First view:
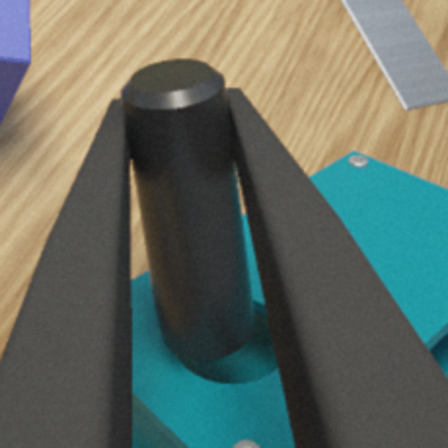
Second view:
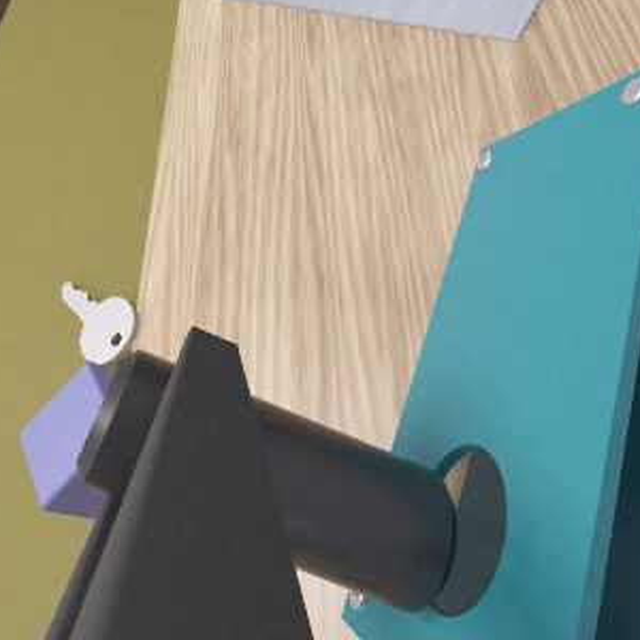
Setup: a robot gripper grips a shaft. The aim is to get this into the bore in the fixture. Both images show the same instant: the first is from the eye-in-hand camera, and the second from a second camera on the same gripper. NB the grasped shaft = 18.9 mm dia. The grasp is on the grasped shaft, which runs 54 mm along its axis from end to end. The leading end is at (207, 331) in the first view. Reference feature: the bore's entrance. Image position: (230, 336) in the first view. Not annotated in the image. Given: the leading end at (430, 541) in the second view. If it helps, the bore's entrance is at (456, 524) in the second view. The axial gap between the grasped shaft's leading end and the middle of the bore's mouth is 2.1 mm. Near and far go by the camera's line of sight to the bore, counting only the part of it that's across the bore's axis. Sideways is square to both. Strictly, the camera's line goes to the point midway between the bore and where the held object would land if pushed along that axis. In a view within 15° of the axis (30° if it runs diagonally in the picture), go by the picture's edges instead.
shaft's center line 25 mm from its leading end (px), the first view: (191, 216)
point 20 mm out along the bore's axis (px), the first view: (225, 246)
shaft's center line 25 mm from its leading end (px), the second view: (278, 480)
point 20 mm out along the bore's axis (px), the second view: (339, 468)
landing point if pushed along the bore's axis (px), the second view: (442, 547)
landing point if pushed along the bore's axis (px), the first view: (208, 340)
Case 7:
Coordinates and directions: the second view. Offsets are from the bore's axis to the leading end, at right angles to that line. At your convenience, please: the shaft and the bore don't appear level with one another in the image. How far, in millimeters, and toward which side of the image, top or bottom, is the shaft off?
Toward the bottom, 3.7 mm
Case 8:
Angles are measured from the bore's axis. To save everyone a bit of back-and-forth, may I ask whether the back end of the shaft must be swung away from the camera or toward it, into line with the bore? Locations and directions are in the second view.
Toward
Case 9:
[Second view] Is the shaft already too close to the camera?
No
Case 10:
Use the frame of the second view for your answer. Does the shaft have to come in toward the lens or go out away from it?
in
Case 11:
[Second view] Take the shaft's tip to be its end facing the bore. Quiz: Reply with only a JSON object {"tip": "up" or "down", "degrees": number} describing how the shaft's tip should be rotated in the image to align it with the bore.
{"tip": "down", "degrees": 3}
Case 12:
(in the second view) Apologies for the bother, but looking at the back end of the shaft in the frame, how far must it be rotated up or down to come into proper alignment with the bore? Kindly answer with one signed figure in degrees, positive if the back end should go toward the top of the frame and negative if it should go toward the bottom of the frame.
+3°
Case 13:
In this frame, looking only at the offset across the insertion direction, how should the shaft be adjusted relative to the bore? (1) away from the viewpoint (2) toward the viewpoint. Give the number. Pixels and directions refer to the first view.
1
